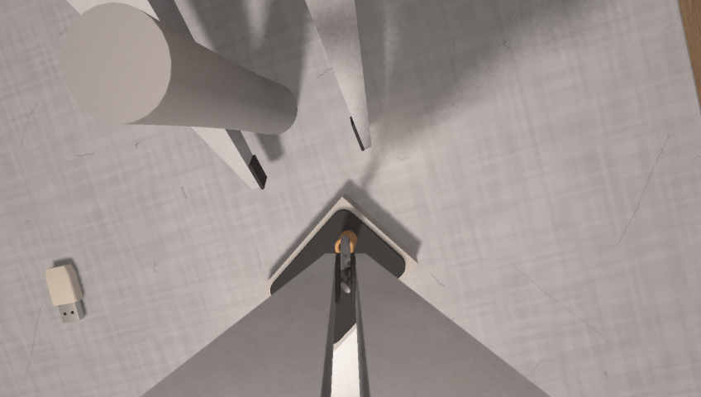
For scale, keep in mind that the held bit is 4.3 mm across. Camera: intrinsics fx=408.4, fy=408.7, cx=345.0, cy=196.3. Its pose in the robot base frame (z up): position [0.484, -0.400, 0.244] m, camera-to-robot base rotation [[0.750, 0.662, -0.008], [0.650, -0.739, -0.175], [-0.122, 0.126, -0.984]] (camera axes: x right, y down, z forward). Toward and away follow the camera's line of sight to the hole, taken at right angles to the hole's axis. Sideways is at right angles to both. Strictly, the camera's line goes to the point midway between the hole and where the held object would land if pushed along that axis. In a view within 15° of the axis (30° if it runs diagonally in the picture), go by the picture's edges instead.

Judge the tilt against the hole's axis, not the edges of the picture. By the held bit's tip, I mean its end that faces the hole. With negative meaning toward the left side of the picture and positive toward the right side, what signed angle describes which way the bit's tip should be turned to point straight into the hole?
+7.3°
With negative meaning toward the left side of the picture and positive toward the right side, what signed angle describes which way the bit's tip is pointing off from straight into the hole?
-7.3°
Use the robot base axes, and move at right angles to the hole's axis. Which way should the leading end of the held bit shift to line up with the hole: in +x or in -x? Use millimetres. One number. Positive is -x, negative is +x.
-2
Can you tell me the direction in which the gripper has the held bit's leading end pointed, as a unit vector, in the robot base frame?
[-0.12, -0.05, -0.99]
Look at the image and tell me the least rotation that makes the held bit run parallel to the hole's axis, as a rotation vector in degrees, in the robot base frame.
[3, -7, 0]
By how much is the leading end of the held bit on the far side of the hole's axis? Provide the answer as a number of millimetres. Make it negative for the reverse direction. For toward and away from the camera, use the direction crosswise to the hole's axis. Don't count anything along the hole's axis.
-4
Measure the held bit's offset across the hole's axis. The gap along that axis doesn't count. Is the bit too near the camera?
Yes
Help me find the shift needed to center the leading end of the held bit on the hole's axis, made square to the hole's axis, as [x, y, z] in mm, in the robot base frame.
[2.2, -4.0, 0.0]
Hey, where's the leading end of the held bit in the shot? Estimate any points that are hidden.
x=345, y=239
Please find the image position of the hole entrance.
x=344, y=247
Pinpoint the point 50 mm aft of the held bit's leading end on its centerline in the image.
x=345, y=277
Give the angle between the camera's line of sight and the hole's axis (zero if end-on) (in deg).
16.1°
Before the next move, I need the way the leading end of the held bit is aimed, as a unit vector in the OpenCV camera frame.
[0.00, -0.17, 0.99]
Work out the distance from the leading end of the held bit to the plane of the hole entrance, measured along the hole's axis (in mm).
2 mm
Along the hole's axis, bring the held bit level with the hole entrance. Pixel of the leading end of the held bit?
x=345, y=238
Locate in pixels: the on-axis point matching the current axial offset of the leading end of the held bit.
x=343, y=248
